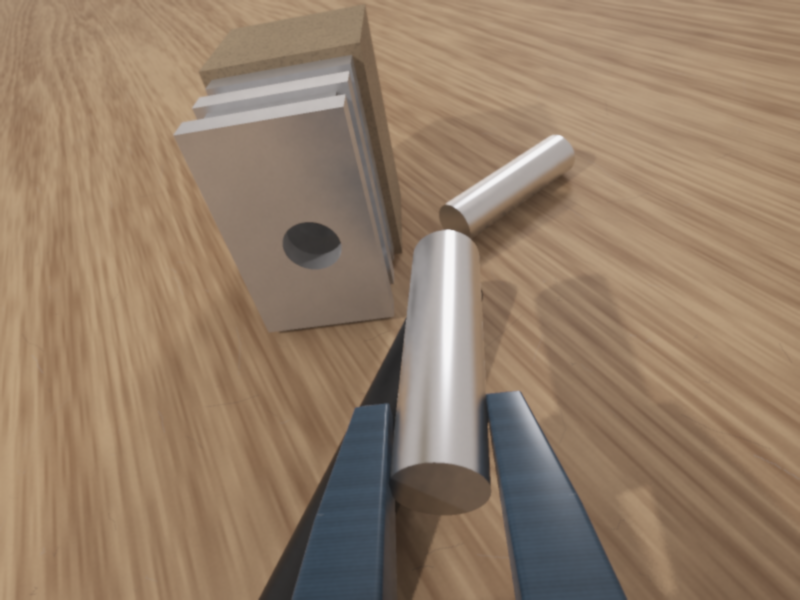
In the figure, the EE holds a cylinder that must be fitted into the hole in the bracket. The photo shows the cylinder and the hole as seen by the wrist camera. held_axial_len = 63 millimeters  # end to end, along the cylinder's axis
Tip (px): (446, 258)
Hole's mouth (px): (312, 246)
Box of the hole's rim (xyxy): [282, 221, 341, 269]
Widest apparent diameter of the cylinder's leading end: 66 px
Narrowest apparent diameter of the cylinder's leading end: 53 px
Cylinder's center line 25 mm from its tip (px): (444, 326)
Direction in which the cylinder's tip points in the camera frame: [0.08, -0.66, 0.75]
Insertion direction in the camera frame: [-0.01, -0.68, 0.74]
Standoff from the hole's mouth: 20.5 mm
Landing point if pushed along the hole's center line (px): (440, 213)
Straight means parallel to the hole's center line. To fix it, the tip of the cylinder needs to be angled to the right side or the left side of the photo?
It needs to be angled to the left side.
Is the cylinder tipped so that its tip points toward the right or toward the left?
Its tip points toward the right.
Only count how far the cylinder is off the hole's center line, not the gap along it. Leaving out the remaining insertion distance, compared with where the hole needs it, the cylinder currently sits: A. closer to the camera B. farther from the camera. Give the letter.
A
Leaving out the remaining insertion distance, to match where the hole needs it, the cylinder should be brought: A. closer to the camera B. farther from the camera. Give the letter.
B
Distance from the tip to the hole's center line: 39.1 mm
